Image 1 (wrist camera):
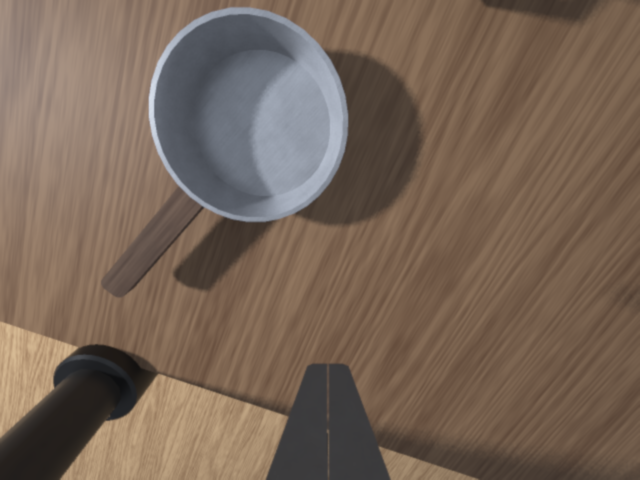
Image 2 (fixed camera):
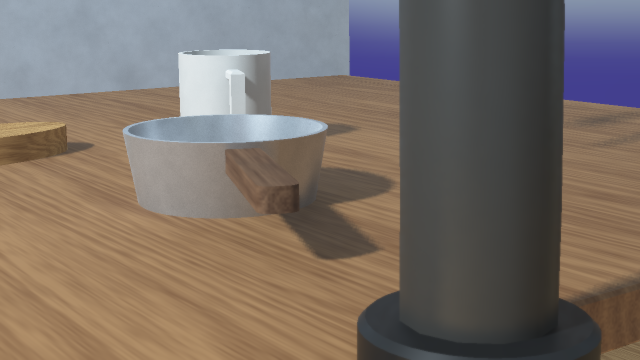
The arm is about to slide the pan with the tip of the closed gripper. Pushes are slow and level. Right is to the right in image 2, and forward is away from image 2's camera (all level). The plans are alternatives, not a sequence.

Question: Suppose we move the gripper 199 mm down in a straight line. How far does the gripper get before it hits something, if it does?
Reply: About 194 mm

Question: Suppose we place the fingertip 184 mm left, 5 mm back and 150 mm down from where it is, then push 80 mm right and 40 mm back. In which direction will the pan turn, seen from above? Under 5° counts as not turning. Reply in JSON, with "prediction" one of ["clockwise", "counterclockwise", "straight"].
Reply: {"prediction": "counterclockwise"}

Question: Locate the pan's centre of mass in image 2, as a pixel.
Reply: (229, 174)

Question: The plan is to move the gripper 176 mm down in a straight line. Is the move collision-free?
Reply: Yes

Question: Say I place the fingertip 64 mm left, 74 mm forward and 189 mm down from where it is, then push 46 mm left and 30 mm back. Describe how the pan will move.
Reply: It slides, and turns counterclockwise by about 25° (seen from above).

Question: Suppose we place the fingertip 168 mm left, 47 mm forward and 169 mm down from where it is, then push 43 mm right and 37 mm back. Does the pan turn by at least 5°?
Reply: No

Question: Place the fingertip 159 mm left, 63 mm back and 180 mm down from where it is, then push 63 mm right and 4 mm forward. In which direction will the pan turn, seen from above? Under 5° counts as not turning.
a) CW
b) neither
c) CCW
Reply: c

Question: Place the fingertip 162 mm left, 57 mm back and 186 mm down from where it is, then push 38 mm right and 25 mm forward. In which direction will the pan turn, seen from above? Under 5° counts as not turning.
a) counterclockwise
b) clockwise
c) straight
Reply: c

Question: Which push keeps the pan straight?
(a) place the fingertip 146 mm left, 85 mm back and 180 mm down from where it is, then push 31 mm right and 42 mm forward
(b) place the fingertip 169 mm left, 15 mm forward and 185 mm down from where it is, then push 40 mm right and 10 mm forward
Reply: (a)

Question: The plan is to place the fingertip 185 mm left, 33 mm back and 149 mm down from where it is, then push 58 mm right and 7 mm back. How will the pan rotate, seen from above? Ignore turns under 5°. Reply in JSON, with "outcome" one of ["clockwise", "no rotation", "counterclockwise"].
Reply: {"outcome": "counterclockwise"}

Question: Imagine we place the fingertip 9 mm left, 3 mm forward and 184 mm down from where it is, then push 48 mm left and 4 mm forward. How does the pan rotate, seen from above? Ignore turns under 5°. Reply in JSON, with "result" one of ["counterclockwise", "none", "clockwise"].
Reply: {"result": "counterclockwise"}
